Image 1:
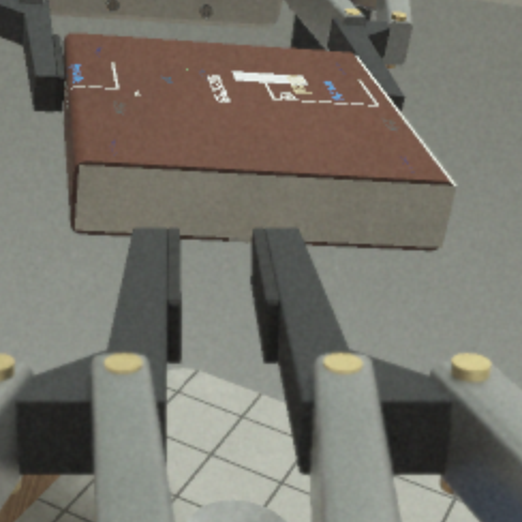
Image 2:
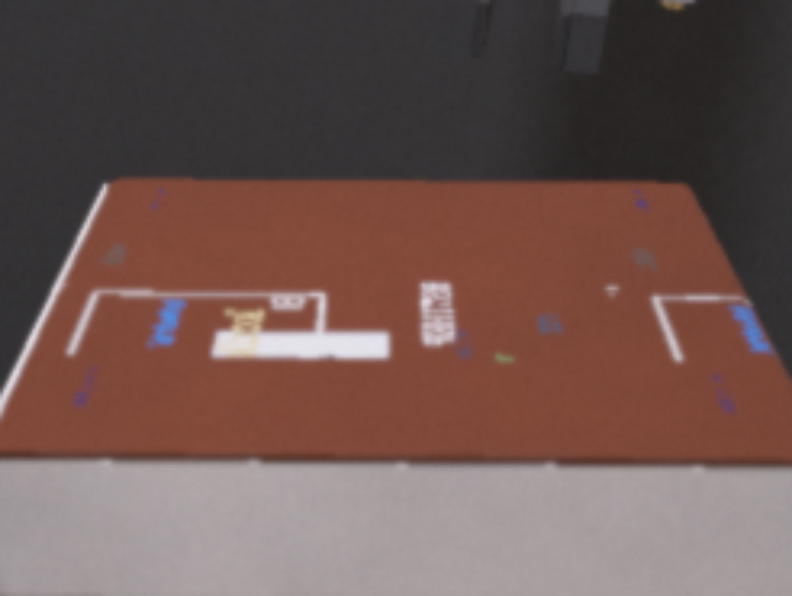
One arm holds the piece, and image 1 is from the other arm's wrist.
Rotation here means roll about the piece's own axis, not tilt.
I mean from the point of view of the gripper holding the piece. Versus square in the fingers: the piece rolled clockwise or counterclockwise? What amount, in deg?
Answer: 0 deg

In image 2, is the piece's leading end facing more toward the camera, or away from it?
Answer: away

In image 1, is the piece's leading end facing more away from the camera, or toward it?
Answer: toward
